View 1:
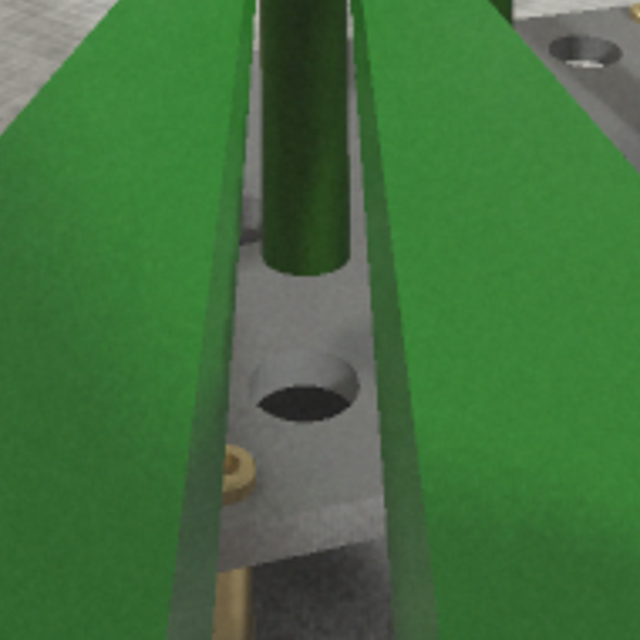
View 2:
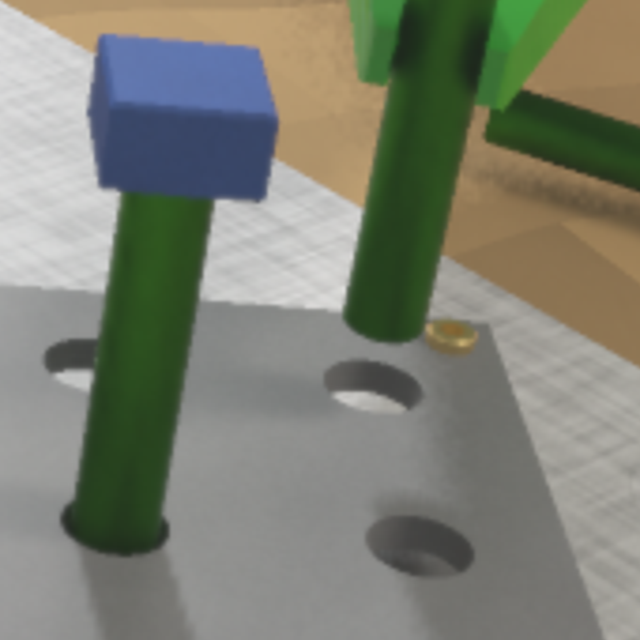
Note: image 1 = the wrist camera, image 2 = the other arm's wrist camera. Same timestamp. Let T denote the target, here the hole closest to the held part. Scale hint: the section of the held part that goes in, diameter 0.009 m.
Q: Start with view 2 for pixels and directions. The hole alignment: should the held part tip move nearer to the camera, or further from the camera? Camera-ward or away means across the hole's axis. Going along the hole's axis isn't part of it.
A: further

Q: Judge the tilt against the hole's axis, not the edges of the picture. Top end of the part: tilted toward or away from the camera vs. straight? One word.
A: toward

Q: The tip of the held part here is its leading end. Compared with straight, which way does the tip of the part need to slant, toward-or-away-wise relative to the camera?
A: Toward the camera

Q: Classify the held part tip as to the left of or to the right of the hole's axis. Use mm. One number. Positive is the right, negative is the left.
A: 0
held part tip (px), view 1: x=305, y=255
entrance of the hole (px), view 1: x=304, y=384
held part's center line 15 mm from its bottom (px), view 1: x=304, y=109
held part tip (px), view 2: x=383, y=318
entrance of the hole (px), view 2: x=373, y=386
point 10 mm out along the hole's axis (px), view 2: x=389, y=307
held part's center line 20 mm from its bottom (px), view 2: x=417, y=162
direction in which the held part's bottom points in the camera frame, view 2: [-0.10, 0.81, 0.58]
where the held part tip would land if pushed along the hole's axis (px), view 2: x=365, y=406
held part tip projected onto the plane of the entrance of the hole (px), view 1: x=305, y=354
